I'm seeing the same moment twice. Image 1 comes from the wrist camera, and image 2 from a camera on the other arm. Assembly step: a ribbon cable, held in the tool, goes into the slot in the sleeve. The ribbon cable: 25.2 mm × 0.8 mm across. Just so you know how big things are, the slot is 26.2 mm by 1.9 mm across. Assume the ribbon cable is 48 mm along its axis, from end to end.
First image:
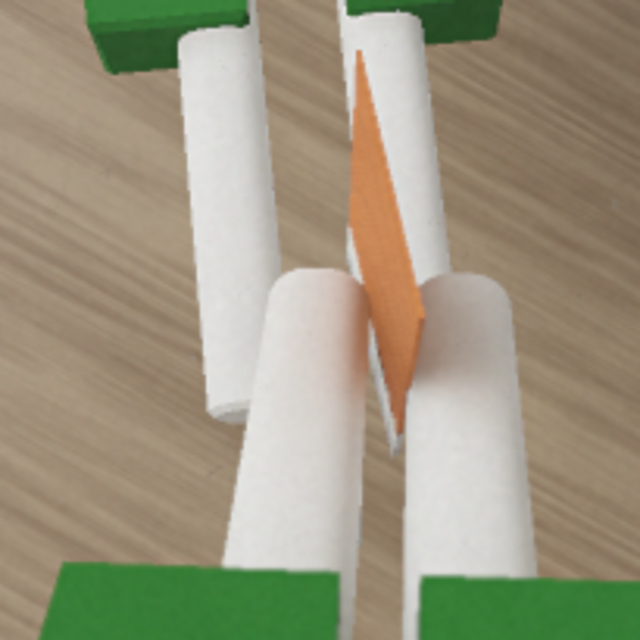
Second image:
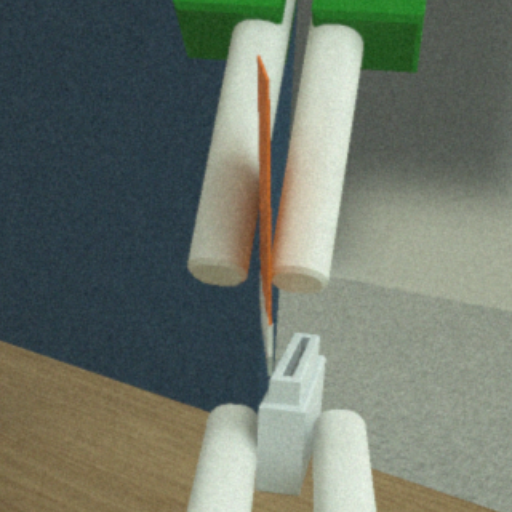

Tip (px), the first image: (372, 354)
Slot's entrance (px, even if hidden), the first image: (324, 401)
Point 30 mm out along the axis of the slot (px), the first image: (313, 366)
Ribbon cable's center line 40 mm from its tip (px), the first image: (385, 219)
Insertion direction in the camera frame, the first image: [-0.01, 0.08, 1.00]
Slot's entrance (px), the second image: (297, 354)
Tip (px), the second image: (266, 344)
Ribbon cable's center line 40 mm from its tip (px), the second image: (263, 123)
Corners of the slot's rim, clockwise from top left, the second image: (301, 335), (310, 336), (291, 376), (282, 374)
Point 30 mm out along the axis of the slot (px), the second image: (307, 198)
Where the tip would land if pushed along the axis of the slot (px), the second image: (265, 359)
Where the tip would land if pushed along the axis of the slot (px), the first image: (372, 358)

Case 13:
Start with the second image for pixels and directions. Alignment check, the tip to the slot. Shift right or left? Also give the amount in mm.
Right, 6.3 mm

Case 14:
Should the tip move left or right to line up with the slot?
Right

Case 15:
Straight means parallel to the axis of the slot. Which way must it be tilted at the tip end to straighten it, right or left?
left

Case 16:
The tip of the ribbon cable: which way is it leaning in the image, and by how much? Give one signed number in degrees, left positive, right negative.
-3.0°

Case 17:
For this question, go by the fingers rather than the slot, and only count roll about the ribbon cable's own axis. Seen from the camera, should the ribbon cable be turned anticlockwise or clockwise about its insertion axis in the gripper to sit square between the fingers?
Clockwise

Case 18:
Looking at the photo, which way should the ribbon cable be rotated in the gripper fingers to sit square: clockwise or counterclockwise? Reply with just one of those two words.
clockwise

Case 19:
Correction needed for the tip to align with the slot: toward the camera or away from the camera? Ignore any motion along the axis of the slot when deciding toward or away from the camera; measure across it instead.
Away

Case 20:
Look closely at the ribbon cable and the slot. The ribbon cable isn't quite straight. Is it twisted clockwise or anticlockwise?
anticlockwise

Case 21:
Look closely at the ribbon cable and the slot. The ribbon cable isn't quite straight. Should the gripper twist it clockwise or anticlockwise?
clockwise

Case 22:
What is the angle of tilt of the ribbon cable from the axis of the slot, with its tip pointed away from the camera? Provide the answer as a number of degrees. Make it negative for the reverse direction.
9.1

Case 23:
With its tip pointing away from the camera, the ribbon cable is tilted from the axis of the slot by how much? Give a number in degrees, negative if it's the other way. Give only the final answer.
9.1

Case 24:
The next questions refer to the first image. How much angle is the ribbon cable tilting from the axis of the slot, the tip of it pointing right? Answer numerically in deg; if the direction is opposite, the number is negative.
-2.0

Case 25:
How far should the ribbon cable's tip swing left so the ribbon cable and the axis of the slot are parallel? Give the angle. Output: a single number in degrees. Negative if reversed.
-2.0

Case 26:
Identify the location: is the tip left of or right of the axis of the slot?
Right
